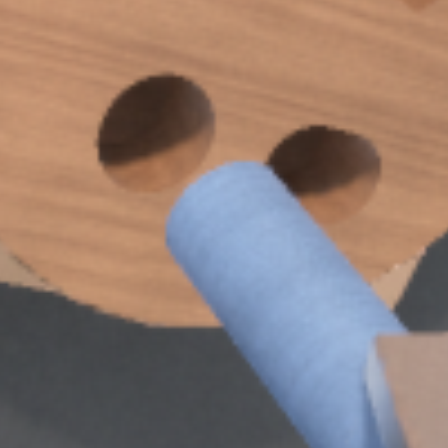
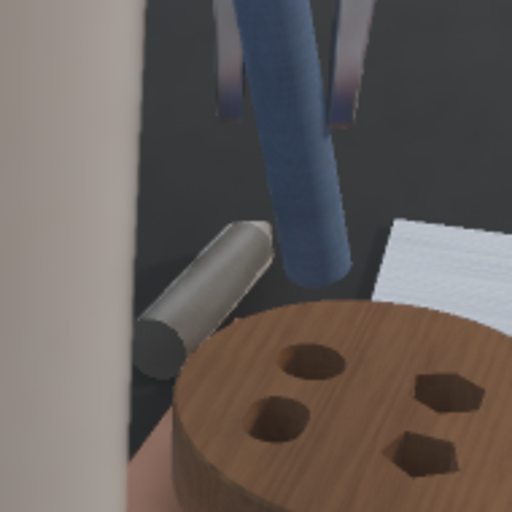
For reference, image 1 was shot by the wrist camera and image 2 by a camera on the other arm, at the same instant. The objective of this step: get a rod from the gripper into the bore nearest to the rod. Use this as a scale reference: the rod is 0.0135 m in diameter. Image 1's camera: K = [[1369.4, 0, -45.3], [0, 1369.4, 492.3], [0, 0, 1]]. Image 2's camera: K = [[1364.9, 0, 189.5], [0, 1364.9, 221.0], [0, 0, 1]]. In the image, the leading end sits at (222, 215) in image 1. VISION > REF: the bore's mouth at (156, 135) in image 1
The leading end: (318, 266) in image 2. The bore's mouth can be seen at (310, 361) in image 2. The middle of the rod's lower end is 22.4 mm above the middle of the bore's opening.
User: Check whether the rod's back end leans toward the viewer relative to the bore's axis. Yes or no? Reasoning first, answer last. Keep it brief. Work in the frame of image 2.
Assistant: If it were straight, the rod would be seen about 63° from end-on
It's seen about 54° from end-on
Its back end leans 63 - 54 = 9° toward the viewer, so its leading end points away from the viewer
=> Yes
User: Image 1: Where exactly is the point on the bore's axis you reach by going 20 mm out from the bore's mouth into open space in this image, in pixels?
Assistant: (216, 204)
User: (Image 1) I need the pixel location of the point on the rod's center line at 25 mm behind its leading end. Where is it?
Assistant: (343, 369)
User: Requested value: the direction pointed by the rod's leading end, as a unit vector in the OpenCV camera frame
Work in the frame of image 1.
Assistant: [-0.34, -0.71, 0.61]
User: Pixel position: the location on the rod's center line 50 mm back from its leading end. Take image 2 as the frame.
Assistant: (279, 48)
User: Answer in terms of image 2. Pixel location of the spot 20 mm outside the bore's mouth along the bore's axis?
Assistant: (317, 277)
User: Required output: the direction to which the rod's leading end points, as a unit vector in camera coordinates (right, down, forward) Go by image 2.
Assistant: [0.19, 0.82, 0.54]
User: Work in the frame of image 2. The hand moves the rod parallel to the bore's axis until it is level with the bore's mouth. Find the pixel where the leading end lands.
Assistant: (310, 360)
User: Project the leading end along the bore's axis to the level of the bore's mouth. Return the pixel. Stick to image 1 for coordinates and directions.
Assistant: (154, 136)
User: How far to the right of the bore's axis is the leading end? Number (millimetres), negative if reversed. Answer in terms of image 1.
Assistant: -0.2
